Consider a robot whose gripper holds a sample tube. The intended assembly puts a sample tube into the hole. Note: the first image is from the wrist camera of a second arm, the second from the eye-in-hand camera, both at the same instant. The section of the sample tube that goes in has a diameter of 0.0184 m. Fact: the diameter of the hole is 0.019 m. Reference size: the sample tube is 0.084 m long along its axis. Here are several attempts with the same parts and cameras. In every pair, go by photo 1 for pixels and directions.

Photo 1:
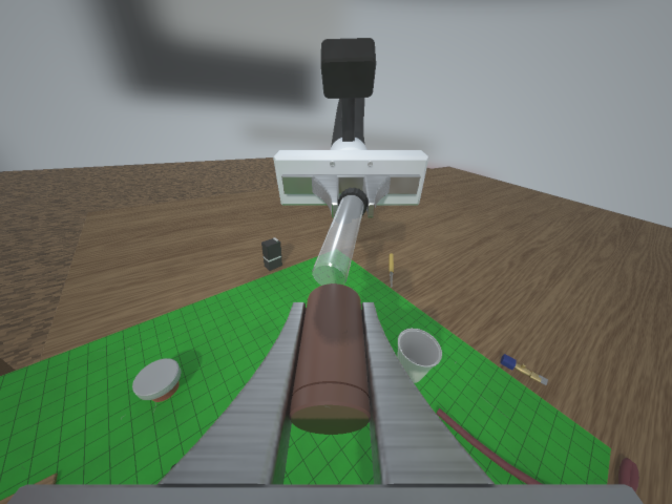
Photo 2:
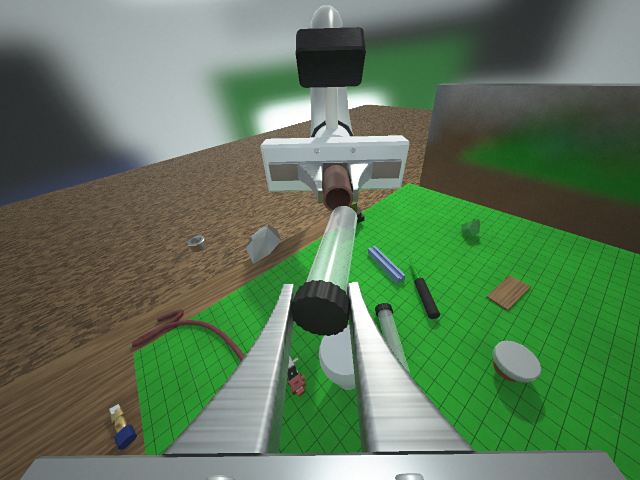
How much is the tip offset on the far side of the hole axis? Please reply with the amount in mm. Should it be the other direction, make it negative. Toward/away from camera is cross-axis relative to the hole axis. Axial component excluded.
3.8

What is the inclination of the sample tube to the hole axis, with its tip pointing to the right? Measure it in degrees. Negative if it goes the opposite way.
-11

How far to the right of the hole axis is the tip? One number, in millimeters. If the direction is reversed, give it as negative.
-3.0
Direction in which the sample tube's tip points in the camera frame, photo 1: [-0.19, 0.63, -0.75]

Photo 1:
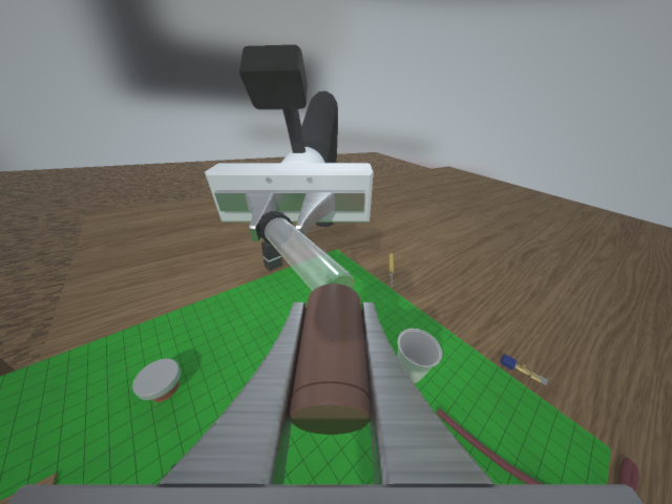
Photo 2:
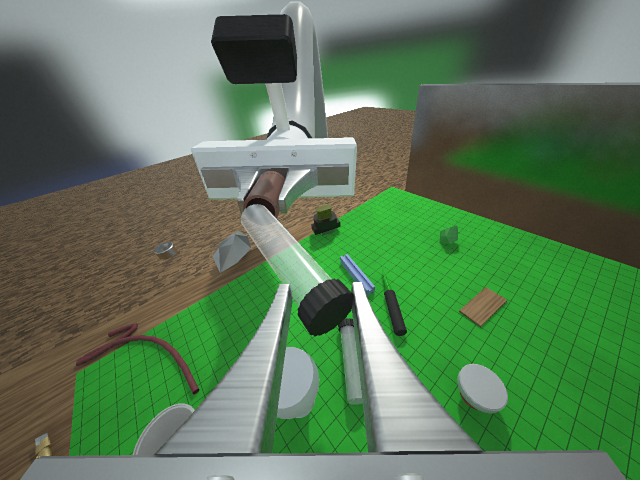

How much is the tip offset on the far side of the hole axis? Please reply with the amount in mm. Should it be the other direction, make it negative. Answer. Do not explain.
0.1

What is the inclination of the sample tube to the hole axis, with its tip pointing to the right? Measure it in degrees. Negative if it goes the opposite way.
34

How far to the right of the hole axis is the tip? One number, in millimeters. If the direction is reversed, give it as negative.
2.2
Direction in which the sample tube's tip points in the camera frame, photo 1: [0.57, 0.43, -0.70]

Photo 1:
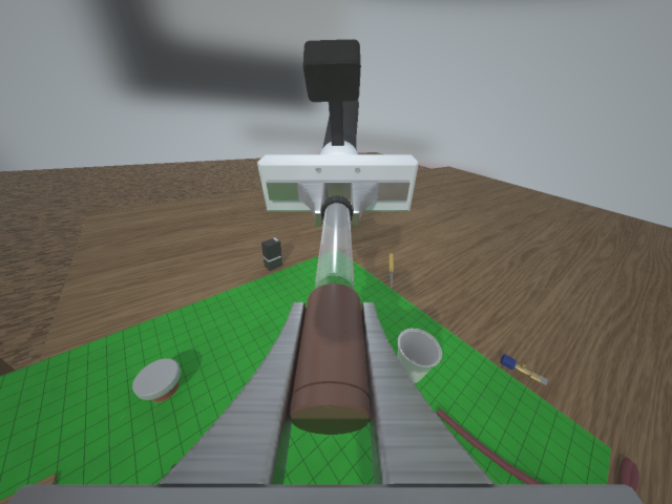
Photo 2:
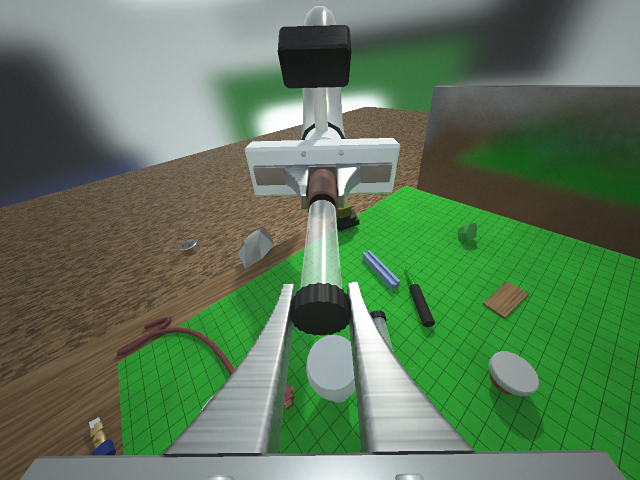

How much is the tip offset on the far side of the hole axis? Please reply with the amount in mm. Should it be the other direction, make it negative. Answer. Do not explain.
0.0

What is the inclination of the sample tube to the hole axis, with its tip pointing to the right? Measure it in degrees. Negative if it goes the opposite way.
0

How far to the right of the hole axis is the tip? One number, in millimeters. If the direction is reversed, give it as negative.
0.0
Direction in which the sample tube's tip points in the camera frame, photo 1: [0.00, 0.59, -0.81]
